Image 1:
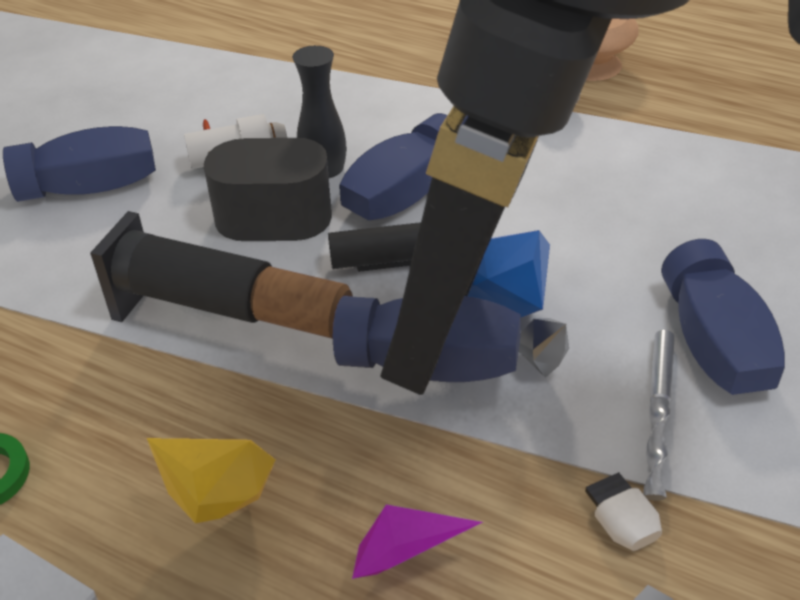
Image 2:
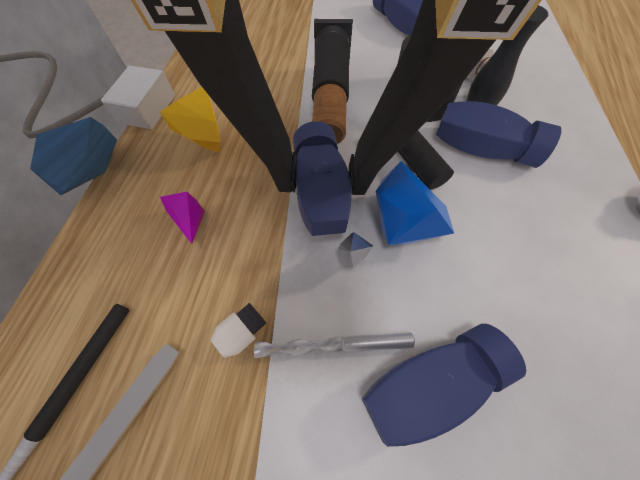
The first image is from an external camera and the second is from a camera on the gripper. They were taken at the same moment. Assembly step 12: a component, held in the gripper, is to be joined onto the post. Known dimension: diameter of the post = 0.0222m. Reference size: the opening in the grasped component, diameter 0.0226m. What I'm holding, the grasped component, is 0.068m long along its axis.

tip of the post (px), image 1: (344, 312)
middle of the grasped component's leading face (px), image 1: (341, 330)
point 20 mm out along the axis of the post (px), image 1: (392, 324)
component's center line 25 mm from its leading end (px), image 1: (405, 335)
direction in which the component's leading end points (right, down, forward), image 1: [-0.98, -0.06, 0.19]
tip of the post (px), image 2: (328, 135)
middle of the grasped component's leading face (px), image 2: (313, 139)
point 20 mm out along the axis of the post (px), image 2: (327, 159)
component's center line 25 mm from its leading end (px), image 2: (318, 168)
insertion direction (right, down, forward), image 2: [0.06, -0.90, 0.44]
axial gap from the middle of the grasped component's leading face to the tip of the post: 3 mm
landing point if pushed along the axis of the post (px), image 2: (314, 136)
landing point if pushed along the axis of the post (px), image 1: (335, 329)
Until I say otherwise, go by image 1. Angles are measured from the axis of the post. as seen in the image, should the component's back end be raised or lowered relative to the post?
it should be lowered.
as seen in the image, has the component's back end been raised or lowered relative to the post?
it's been raised.
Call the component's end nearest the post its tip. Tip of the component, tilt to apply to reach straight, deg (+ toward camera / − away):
-4°
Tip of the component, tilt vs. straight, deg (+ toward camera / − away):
4°
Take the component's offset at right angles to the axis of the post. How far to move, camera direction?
6 mm away from the camera.
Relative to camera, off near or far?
Near
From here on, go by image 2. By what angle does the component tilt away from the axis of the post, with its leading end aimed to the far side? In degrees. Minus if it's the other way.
4
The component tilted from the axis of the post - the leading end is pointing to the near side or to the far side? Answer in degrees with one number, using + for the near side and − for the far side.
-4
